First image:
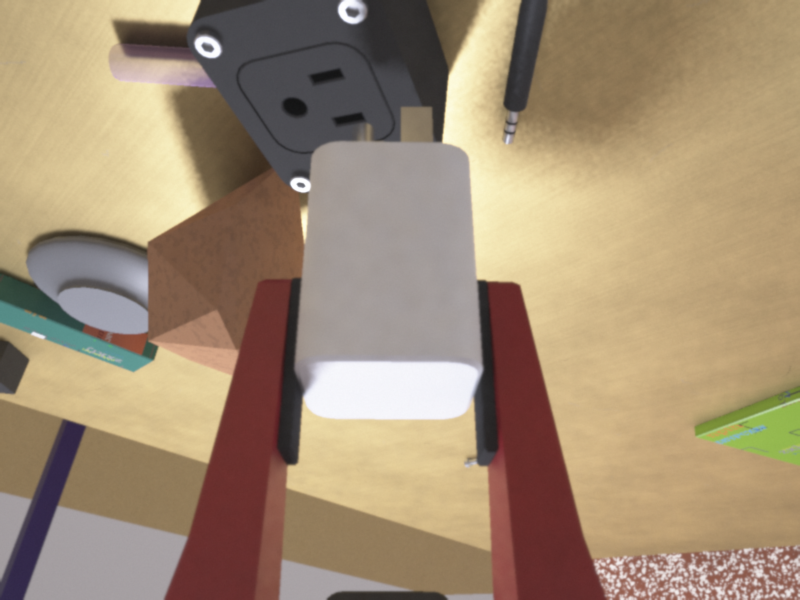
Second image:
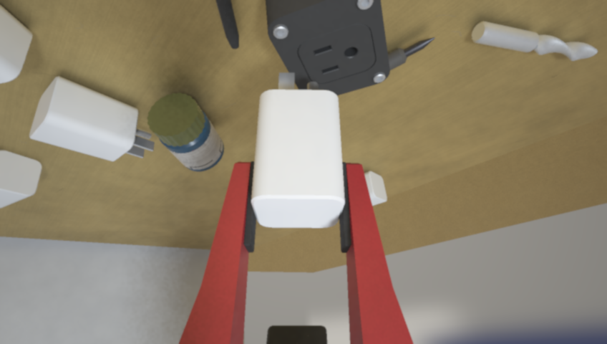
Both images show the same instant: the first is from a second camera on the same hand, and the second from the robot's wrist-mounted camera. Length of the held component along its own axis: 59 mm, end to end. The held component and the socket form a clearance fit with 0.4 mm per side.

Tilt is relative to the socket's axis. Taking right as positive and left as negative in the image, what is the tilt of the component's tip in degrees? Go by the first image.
-6.3°
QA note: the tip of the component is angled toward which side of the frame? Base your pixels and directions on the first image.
Left
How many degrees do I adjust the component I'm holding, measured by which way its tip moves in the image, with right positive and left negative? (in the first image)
6.3°
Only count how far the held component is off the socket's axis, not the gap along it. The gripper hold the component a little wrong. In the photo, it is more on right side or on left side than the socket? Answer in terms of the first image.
Right side
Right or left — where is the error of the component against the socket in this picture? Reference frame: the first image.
Right
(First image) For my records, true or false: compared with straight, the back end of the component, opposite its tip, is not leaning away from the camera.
False
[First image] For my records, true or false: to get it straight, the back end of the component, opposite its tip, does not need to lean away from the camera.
True
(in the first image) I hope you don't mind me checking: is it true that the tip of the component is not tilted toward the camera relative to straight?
No
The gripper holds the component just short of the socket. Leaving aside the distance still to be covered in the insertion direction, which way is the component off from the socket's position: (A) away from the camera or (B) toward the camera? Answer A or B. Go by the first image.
B
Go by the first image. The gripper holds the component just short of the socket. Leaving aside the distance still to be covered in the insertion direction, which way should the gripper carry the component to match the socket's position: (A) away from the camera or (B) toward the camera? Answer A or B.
A
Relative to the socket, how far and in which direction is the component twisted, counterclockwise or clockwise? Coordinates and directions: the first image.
It's twisted 20.1° clockwise.
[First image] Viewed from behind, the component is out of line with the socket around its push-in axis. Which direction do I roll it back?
Counterclockwise
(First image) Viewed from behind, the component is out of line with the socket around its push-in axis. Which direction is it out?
Clockwise
